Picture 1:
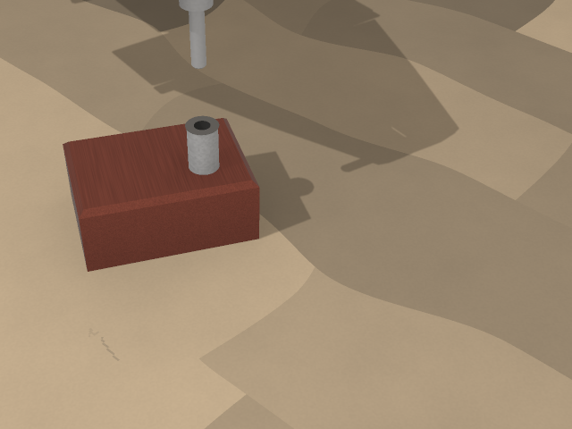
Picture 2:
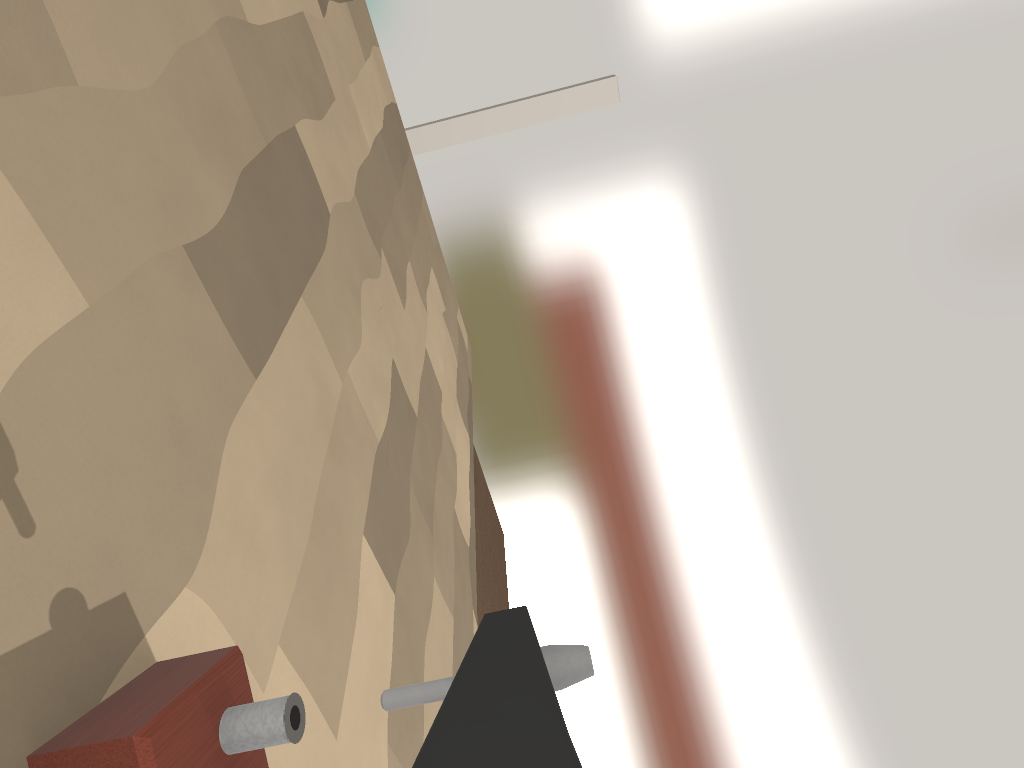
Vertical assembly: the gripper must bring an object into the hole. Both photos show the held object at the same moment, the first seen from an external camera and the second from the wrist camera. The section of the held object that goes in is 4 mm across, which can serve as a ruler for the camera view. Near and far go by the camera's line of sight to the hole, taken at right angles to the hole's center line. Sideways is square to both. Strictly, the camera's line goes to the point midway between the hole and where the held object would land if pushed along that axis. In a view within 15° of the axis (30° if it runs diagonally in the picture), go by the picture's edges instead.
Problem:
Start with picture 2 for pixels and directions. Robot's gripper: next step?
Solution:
It's lined up and straight, so push it straight in.
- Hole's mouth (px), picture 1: (202, 125)
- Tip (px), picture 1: (199, 66)
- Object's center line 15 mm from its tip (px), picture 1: (196, 14)
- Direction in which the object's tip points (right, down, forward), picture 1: [-0.02, 0.77, 0.64]
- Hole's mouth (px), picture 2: (295, 717)
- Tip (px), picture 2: (382, 701)
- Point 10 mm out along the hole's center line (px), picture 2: (341, 708)
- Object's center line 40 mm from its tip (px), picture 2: (575, 663)
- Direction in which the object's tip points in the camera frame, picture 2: [-0.97, 0.22, 0.07]
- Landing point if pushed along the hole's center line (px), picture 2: (295, 718)
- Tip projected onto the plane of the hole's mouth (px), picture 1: (201, 125)
